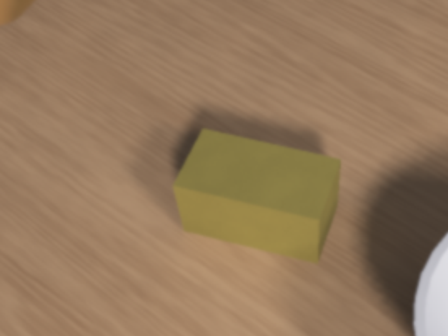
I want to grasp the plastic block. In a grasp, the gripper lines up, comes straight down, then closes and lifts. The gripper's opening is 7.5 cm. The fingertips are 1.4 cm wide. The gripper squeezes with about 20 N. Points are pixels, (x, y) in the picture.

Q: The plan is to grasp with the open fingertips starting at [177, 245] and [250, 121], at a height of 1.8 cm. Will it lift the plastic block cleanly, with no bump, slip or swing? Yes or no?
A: Yes
